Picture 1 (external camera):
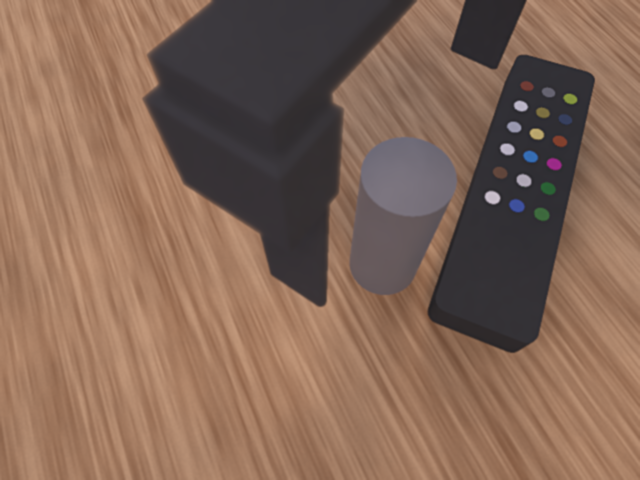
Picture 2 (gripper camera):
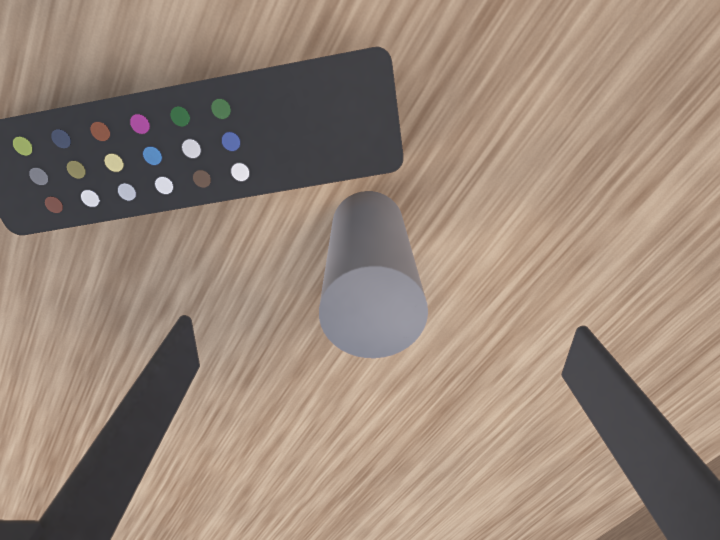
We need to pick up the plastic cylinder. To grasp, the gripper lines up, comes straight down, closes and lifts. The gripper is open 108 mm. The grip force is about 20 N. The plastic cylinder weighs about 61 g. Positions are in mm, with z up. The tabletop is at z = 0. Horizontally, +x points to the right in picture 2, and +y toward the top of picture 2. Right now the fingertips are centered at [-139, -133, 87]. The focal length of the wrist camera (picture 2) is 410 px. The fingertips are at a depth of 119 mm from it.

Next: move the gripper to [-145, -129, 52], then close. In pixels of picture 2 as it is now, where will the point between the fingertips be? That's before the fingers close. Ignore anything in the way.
[362, 280]

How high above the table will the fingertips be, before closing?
52 mm

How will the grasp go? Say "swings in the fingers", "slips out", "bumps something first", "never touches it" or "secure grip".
secure grip

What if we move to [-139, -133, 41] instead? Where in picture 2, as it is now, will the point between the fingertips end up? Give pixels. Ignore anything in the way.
[377, 274]

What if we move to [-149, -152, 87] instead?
[352, 398]

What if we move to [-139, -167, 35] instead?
[375, 337]
